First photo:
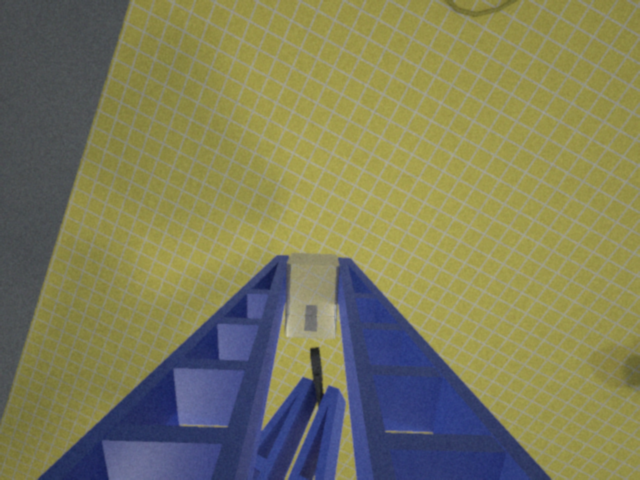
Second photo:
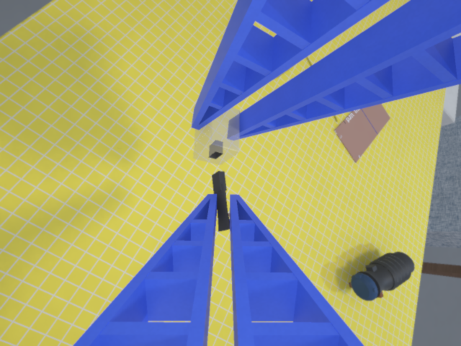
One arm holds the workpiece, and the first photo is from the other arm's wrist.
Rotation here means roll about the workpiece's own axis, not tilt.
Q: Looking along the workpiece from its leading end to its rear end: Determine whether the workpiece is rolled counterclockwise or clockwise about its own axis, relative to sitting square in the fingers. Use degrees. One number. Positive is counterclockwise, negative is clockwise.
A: +31
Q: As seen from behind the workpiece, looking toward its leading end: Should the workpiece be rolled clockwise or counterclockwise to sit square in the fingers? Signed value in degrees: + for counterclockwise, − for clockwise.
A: +31
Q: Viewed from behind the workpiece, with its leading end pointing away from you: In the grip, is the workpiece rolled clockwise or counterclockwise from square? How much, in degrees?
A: clockwise, 31 degrees
